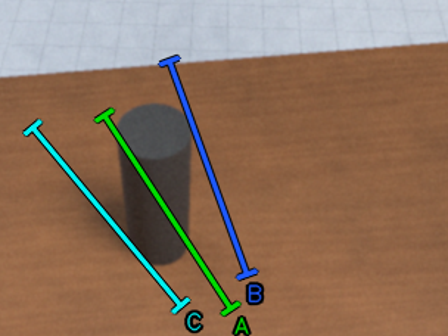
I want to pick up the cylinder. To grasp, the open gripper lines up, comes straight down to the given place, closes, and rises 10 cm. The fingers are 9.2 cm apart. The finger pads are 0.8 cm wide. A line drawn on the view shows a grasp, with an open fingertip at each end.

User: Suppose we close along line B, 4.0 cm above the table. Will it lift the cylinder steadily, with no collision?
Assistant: No
